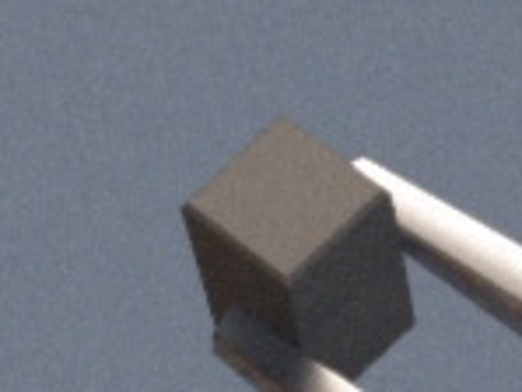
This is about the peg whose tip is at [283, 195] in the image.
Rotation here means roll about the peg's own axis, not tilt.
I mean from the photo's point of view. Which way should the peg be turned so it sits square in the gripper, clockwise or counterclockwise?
Counterclockwise
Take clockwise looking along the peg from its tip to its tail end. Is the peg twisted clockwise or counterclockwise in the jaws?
Clockwise
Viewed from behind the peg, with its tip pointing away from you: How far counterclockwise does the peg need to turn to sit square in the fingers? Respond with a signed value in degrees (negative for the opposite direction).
-7
